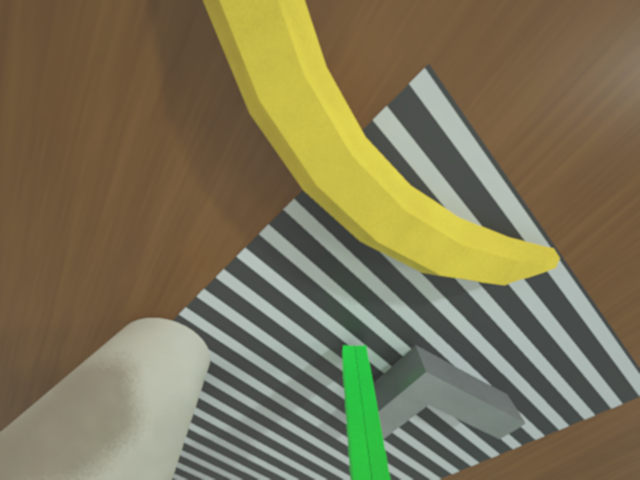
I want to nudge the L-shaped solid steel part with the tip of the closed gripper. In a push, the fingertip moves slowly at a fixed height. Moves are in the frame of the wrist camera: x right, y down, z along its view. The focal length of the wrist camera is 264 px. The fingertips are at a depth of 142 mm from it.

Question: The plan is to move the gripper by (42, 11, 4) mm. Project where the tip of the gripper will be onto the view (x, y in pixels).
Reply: (428, 372)

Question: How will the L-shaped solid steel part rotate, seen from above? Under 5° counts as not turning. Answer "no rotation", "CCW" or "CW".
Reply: CW

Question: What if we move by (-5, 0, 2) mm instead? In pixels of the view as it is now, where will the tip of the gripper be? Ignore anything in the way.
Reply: (343, 354)

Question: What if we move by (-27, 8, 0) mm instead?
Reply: (303, 370)

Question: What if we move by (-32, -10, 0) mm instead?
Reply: (294, 336)
